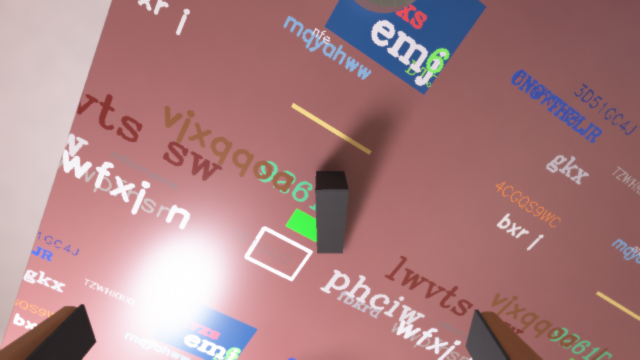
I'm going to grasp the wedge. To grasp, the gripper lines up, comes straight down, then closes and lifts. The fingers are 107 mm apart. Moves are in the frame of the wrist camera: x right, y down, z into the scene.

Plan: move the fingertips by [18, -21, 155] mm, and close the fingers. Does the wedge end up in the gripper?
Yes.

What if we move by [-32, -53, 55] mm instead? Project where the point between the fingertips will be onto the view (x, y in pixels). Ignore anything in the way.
[227, 155]

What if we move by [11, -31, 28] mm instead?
[319, 207]

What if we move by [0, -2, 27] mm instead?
[290, 284]
